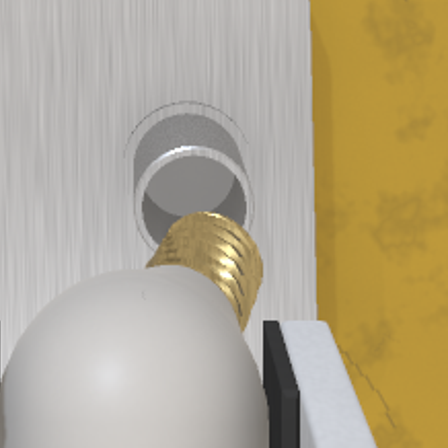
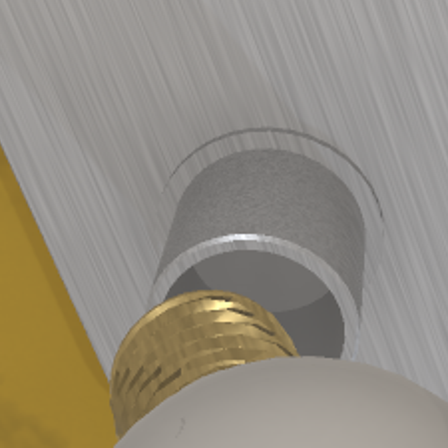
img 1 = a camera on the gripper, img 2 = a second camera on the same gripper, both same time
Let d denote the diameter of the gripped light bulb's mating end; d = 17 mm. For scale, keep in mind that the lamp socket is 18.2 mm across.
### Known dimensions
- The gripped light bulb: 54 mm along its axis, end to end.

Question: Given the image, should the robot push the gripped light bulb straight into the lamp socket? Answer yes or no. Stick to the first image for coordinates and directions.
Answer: No. Tilt the gripped light bulb's rear end 21° to the right, pivoting on its leading end. Shift the gripped light bulb 2 mm to the left and 4 mm toward the viewer. Then slide it straight in.
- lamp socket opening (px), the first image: [194, 207]
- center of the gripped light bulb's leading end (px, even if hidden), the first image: [213, 259]
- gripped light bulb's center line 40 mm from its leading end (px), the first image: [122, 439]
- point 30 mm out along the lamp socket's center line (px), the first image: [209, 300]
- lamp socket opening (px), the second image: [251, 331]
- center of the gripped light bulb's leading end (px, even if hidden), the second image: [201, 375]
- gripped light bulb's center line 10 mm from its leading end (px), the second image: [222, 428]
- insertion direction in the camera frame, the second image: [0.05, -0.34, 0.94]
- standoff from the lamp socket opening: 11 mm
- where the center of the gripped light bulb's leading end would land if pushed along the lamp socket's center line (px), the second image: [217, 305]
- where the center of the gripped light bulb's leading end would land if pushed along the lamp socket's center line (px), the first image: [207, 228]

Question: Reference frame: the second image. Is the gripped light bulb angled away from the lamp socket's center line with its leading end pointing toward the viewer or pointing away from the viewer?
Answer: away

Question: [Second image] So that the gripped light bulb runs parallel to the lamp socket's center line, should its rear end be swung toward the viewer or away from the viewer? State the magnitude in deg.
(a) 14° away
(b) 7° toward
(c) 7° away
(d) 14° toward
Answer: a

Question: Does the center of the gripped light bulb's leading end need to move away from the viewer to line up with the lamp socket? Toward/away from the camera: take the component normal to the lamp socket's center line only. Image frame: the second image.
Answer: yes

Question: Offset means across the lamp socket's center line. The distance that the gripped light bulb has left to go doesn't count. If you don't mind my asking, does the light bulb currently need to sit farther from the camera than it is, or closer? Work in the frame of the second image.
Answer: farther
